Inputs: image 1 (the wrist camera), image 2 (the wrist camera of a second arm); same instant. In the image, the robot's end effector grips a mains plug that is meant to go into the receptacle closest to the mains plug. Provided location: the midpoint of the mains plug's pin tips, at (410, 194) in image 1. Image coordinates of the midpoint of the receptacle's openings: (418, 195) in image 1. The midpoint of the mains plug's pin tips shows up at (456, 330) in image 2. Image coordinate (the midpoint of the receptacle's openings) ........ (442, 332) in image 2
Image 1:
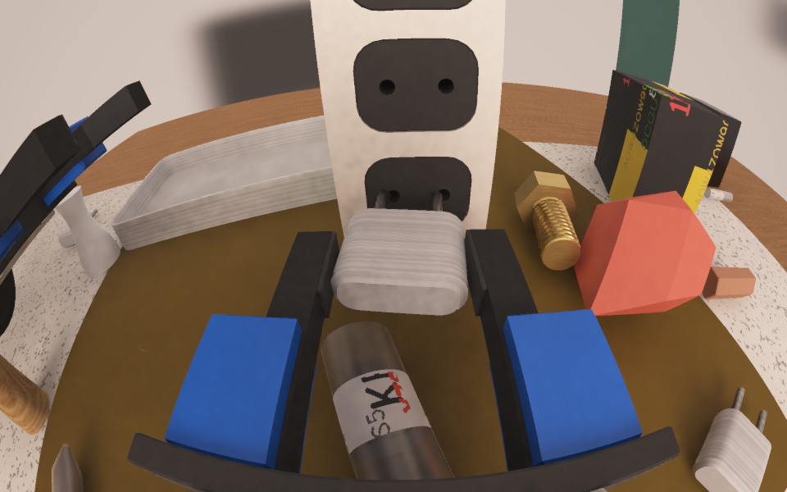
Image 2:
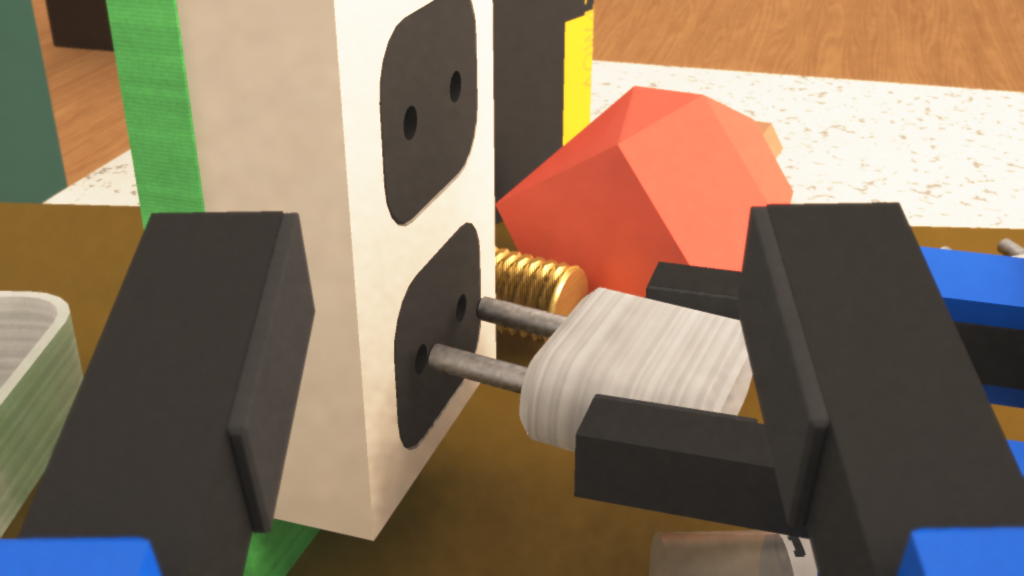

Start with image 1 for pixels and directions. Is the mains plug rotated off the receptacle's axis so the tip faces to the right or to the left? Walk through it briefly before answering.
Tip at (410, 194)
30 mm back along its center line: (403, 250)
If it were straight, that would be at (411, 246)
The difference has a component of 8.6 px to the left
At about 3.45 px/mm, that's 8.6 / 3.45 = 2.5 mm
Its tail end leans asin(2.5 / 30) = 5° that way, so its tip points to the right
Answer: right
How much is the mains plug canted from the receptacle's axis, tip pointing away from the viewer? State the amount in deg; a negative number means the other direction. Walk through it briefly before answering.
If it were straight, the mains plug would be seen about 30° from end-on
It's seen about 33° from end-on
Its tail end leans 33 - 30 = 3° away from the viewer, so its tip points toward the viewer
Answer: -3
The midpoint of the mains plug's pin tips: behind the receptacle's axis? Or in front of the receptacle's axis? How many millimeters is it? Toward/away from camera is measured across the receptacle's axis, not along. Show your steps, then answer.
Image 1: tip at (410, 194), receptacle at (418, 195)
Image 2: tip at (456, 330), receptacle at (442, 332)
Let g be the gap along the axis, d the offset away from image 1's camera, and s the offset to the right in image 1
s ≈ -3.0 mm
In image 1 it looks -0.6 mm out along the axis: 0.5 g + 0.86 d + 0.02 s = -0.6
In image 2 it looks 2.4 mm out along the axis: 0.94 g + 0.18 d + 0.28 s = 2.4
Solving: g = 4.0 mm, d = -3.0 mm
Answer: in front, 3.0 mm
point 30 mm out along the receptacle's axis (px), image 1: (422, 245)
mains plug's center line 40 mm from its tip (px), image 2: (683, 390)
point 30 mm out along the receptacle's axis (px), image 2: (608, 360)
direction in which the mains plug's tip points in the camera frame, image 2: [-0.92, -0.22, 0.33]
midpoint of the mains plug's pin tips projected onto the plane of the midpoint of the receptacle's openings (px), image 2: (434, 326)
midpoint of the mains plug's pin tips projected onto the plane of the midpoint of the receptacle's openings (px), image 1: (410, 189)
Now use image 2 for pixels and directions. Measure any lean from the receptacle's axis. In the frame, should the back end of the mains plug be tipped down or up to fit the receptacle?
up
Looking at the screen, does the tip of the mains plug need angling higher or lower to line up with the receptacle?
Lower
